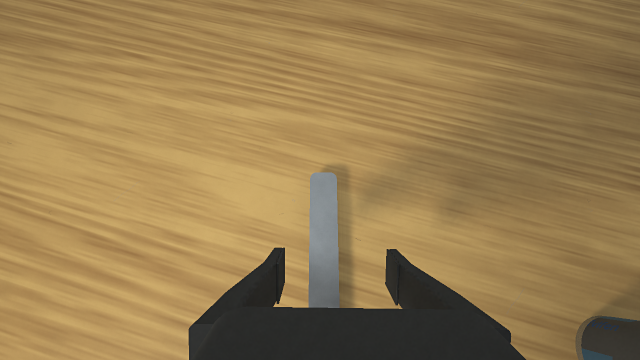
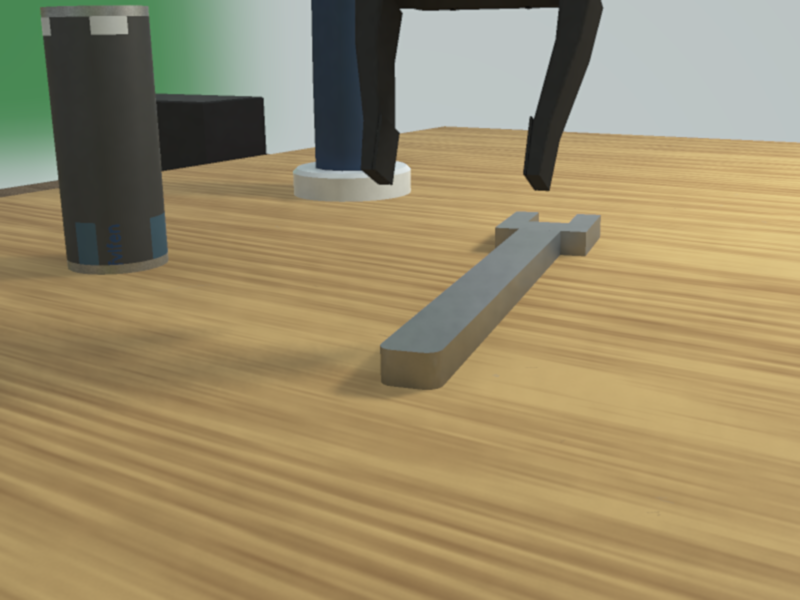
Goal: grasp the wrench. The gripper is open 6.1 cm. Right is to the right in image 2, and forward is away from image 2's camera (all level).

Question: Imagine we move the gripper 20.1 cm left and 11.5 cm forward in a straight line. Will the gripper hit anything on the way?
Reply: Yes
